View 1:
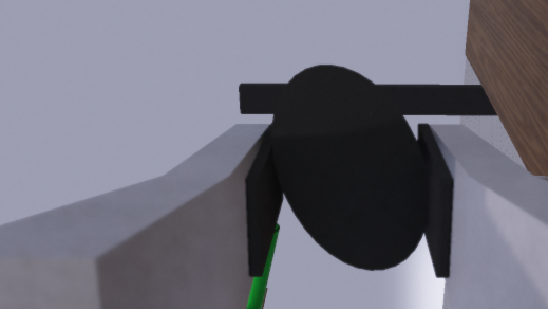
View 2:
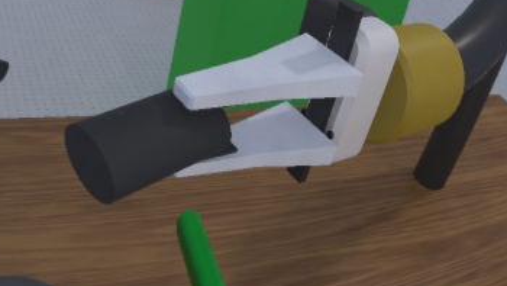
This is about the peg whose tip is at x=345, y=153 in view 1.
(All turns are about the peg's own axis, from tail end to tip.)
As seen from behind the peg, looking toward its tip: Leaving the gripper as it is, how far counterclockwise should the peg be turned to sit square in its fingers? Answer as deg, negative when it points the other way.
-25
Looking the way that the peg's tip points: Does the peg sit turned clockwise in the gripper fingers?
no
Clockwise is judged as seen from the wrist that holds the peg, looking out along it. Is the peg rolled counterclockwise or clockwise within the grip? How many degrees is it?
25° counterclockwise
